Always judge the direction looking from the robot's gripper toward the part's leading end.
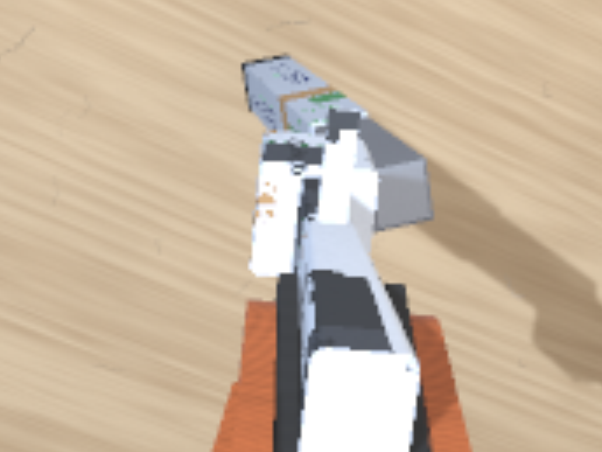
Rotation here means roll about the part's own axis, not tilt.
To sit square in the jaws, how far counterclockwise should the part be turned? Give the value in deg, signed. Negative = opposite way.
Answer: 0
